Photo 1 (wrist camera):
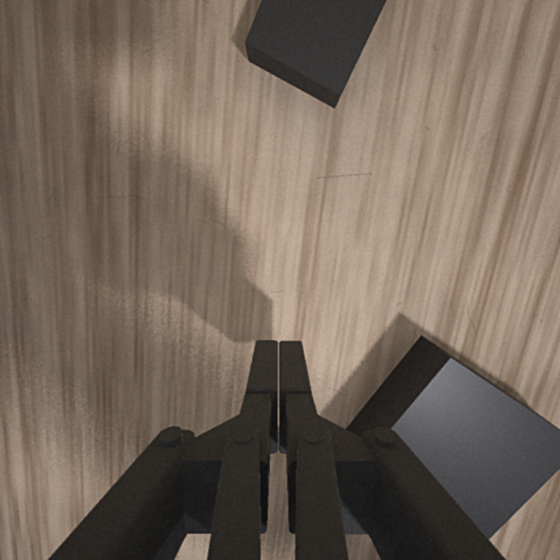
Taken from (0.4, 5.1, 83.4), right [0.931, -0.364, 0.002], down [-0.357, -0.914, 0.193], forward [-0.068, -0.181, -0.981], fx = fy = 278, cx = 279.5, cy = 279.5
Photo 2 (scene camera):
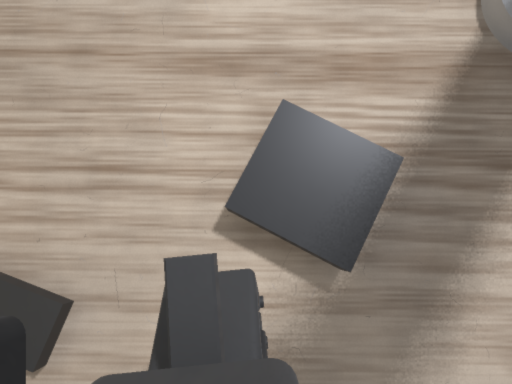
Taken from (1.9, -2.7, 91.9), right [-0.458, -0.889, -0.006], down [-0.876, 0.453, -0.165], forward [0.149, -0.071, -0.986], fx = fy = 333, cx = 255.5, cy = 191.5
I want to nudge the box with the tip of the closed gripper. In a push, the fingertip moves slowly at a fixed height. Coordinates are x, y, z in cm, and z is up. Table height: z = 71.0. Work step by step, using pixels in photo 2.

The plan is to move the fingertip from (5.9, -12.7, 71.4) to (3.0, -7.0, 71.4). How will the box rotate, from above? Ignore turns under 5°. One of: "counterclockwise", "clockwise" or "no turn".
Center of mass: (312, 185)
Path: (368, 120) to (312, 200)
Looking along the push, its line passes 0.6 cm left of the center of mass.
Pushing on the left turns it clockwise.
Answer: clockwise
